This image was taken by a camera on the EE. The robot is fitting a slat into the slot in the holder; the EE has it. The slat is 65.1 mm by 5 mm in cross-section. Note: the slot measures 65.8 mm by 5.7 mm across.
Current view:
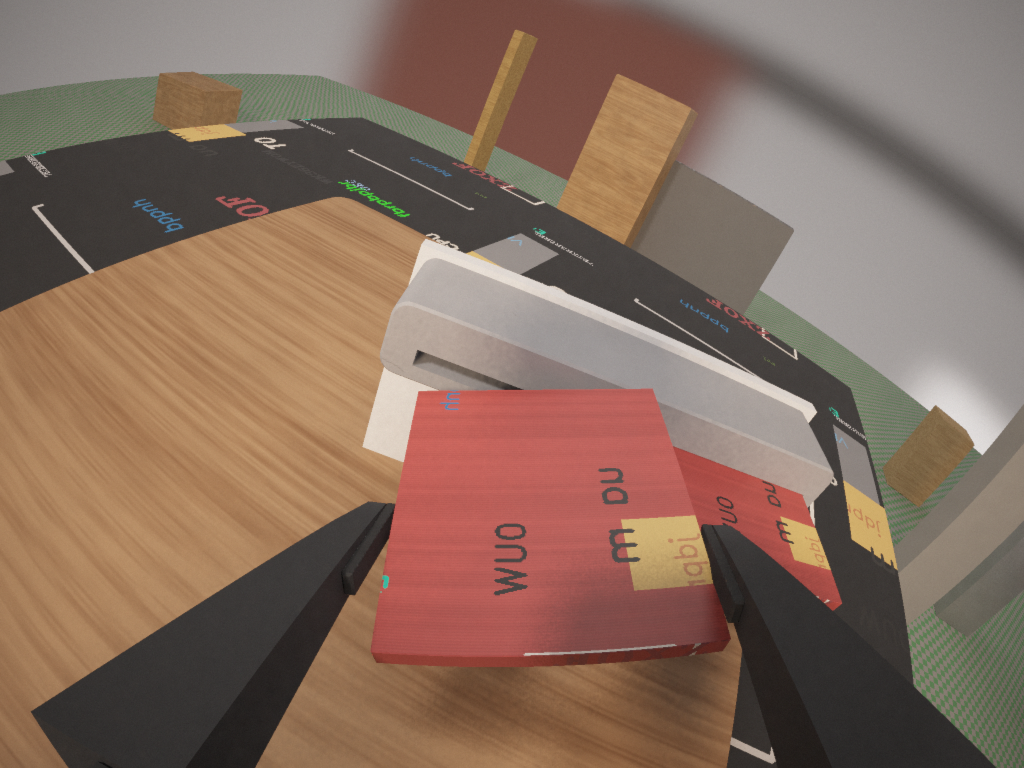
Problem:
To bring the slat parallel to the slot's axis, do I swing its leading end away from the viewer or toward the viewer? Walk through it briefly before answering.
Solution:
If it were straight, the slat would be seen about 35° from end-on
It's seen about 38° from end-on
Its tail end leans 38 - 35 = 3° away from the viewer, so its leading end points toward the viewer
Final answer: Away

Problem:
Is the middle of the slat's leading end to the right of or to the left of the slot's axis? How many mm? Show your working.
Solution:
Leading end at [536, 396], slot at [522, 397]
Gap along the axis ≈ 4.8 mm
Pushed straight in, it lands at [537, 386]
Its miss has a component of 14.0 px to the right
Scale that way ≈ 3.5 px/mm
Offset = 14.0 / 3.5 = 4.0 mm
Final answer: Right, 4.0 mm

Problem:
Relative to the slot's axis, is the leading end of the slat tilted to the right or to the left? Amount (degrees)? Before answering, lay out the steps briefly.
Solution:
Leading end at [536, 396]
50 mm back along its center line: [547, 543]
If it were straight, that would be at [521, 535]
The difference has a component of 27.1 px to the right
At about 4.85 px/mm, that's 27.1 / 4.85 = 5.6 mm
Its tail end leans asin(5.6 / 50) = 6° that way, so its leading end points to the left
Final answer: Left, 6°

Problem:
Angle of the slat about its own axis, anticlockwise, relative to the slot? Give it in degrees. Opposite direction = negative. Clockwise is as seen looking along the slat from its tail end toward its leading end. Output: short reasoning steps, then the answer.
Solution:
Across its leading end, its midline runs from [419, 397] to [651, 395]
Matched to the slot, that would run from [422, 362] to [638, 426]
So it's rolled about 21° anticlockwise
Final answer: +21

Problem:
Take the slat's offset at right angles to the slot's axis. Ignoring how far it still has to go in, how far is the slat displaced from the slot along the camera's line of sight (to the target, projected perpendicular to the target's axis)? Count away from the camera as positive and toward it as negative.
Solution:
-4.4 mm

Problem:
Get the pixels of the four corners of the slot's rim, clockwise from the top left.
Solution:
[417, 349], [627, 428], [618, 442], [412, 365]

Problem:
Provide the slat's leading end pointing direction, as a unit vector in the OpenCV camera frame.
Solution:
[-0.01, -0.59, 0.81]

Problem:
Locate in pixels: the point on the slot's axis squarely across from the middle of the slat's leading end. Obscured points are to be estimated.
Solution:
[520, 407]
